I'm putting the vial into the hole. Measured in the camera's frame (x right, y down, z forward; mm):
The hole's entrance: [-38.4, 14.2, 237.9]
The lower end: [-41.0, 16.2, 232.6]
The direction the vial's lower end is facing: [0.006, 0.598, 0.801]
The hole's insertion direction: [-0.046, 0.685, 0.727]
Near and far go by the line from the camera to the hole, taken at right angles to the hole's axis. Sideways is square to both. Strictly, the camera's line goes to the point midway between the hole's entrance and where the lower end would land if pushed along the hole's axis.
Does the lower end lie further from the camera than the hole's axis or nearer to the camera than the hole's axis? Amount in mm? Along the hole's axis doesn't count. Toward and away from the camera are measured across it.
4.5 mm nearer

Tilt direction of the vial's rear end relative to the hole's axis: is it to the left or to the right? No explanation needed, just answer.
left

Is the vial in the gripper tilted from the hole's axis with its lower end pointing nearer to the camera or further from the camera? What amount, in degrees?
6° further

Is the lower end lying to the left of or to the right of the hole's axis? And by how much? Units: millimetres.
3.7 mm left
